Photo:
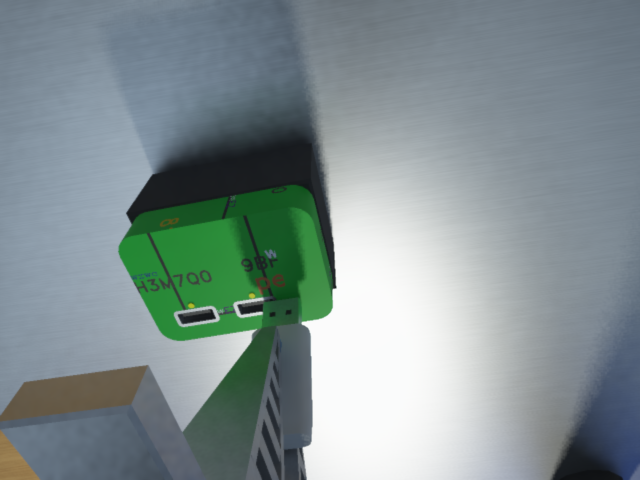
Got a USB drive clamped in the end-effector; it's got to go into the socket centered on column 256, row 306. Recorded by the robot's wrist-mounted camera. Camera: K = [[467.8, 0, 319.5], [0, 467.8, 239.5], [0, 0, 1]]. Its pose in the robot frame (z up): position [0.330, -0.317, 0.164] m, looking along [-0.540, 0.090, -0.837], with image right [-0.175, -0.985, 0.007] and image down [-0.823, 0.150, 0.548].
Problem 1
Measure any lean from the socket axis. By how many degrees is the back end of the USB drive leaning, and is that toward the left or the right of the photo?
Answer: 3.0°, toward the right.
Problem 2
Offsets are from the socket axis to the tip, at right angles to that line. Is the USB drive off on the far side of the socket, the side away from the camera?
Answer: No
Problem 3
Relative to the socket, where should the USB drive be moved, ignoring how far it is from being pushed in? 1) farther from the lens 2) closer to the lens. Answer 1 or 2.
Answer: 1
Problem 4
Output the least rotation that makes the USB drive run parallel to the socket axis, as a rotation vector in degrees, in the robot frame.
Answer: [0, 11, 0]
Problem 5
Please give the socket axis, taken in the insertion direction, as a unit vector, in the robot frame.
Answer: [0.00, 0.00, -1.00]
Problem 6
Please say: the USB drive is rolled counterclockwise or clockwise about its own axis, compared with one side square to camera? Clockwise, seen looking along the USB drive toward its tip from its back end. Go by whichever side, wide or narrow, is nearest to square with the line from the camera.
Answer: Counterclockwise
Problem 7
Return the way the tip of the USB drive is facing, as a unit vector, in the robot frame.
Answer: [0.18, -0.01, -0.98]
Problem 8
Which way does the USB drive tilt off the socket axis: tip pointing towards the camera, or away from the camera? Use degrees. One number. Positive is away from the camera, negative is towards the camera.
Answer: -10.1
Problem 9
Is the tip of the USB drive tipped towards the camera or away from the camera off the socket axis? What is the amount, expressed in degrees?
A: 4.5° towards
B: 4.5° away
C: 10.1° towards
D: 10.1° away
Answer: C
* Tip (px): [282, 303]
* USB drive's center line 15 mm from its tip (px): [281, 342]
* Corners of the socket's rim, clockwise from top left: [236, 304], [272, 298], [276, 309], [240, 315]
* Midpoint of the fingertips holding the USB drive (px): [279, 360]
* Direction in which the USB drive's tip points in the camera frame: [-0.03, -0.69, 0.72]
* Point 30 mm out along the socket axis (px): [245, 378]
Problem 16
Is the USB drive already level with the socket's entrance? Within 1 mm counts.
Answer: Yes
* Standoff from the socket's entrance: 1 mm
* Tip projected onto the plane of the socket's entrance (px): [282, 302]
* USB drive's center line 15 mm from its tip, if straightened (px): [279, 336]
